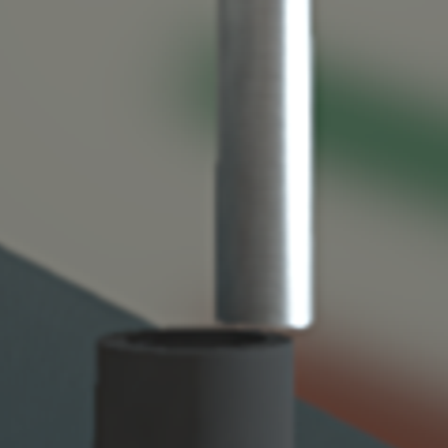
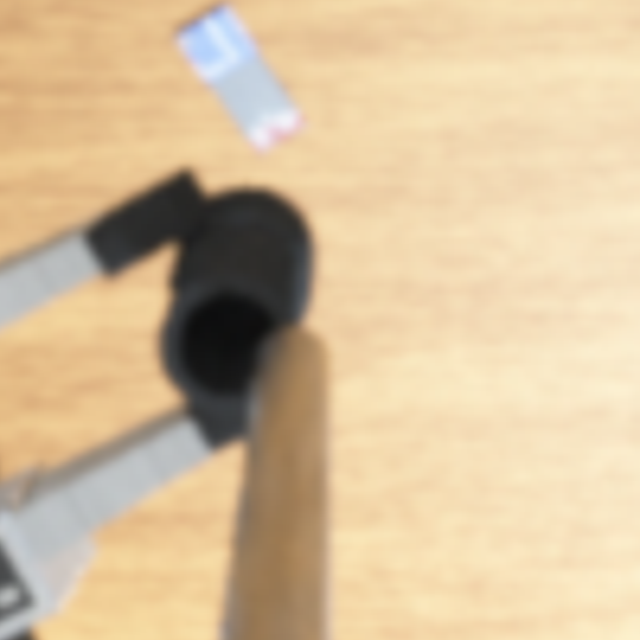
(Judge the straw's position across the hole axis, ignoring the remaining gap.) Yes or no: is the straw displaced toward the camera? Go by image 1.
No
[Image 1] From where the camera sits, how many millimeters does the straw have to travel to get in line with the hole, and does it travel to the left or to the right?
6.8 mm, to the left
